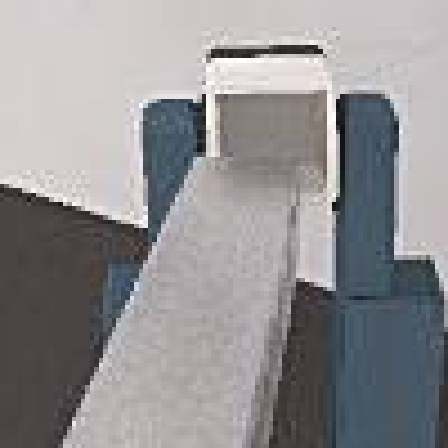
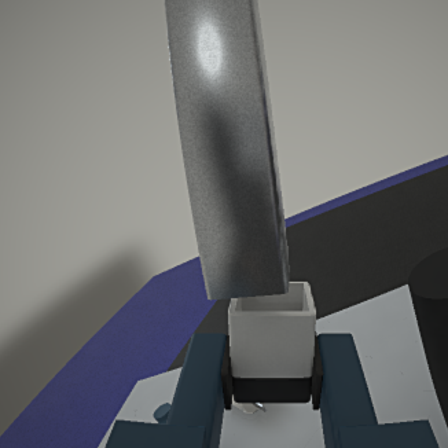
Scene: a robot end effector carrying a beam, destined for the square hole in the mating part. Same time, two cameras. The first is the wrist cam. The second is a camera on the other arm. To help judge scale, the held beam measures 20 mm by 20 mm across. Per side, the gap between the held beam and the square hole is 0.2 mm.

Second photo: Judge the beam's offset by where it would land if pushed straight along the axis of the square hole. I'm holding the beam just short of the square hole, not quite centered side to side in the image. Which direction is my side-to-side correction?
Rightward.
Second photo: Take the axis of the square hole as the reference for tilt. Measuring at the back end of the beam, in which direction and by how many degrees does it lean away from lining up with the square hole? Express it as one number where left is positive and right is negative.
+7°
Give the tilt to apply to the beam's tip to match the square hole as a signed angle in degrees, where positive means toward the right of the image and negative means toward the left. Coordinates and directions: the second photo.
-7°
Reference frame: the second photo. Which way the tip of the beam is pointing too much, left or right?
It points too much to the right.
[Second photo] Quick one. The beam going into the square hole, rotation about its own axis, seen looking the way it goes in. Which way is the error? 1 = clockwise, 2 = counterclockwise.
1
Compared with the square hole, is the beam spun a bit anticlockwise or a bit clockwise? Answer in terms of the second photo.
clockwise
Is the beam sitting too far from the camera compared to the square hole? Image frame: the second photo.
No
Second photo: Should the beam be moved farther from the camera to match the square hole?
Yes
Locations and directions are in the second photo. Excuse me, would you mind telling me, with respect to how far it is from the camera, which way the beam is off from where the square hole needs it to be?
Too near the camera
